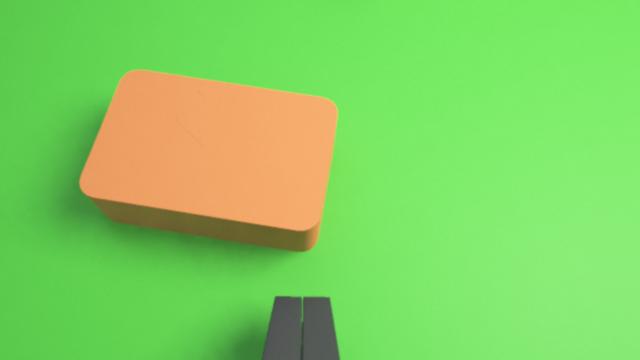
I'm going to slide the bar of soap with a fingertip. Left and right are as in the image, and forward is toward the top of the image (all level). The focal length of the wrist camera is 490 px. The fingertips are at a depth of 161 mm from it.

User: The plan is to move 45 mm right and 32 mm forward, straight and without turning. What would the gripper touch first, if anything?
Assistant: Nothing

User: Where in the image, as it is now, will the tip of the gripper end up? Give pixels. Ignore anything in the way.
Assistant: (430, 223)

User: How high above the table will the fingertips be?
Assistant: 13 mm
